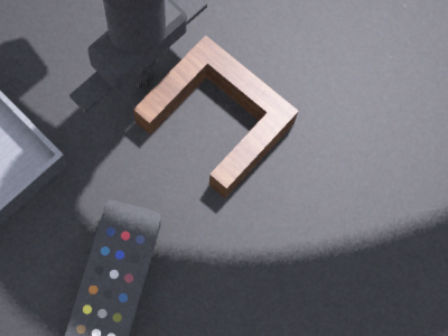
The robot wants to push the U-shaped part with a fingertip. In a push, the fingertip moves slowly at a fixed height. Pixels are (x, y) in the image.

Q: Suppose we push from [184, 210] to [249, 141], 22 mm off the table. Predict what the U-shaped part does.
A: It slides, and turns counterclockwise by about 30° (seen from above).
